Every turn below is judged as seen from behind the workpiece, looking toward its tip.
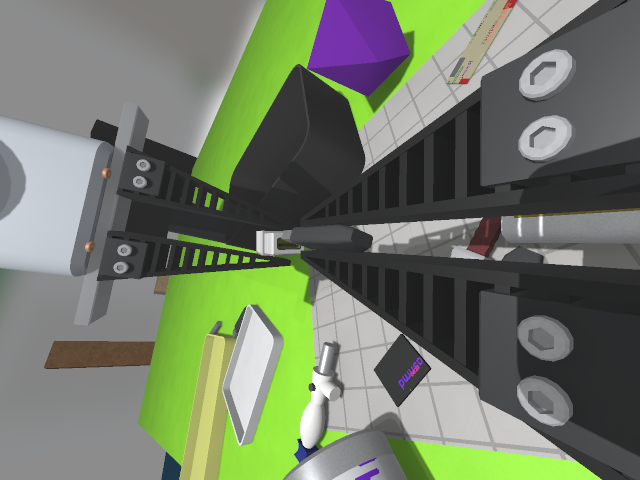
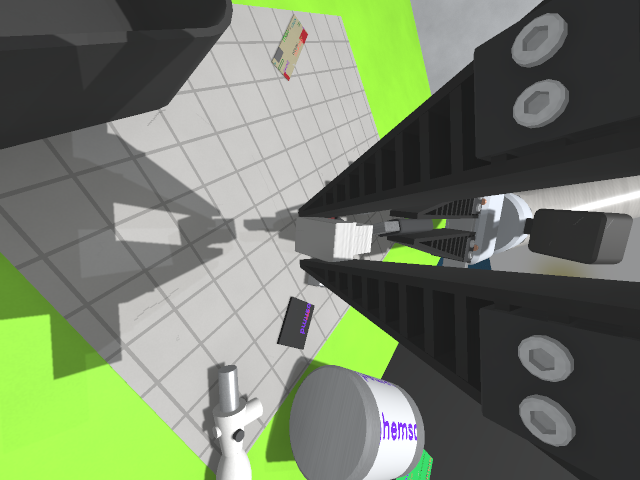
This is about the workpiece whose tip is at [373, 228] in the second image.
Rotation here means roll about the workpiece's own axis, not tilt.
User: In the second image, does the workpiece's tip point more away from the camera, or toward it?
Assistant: Toward
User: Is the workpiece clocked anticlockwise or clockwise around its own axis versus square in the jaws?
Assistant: Clockwise
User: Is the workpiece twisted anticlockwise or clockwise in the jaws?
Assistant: Clockwise
